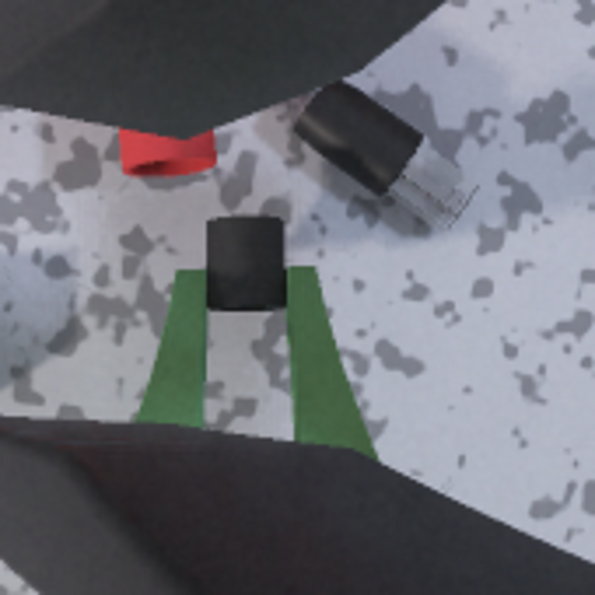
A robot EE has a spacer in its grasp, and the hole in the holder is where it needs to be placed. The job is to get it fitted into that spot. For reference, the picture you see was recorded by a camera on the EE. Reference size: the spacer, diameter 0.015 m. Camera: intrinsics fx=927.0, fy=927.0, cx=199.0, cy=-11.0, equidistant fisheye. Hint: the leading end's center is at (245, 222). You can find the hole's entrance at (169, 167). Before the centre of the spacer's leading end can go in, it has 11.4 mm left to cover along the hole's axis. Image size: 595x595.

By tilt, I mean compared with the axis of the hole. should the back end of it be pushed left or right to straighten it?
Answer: right
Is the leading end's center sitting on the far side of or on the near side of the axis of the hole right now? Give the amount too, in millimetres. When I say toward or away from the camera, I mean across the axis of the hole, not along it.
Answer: Unclear from this view: somewhere between 5 mm to the near side and 9 mm to the far side. A closer look or another angle would help.
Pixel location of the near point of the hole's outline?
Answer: (167, 159)
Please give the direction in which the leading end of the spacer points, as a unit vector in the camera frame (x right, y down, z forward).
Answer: [-0.01, -0.91, 0.42]
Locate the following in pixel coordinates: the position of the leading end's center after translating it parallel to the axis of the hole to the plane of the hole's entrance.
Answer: (238, 164)
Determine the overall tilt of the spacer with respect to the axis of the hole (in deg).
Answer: 6
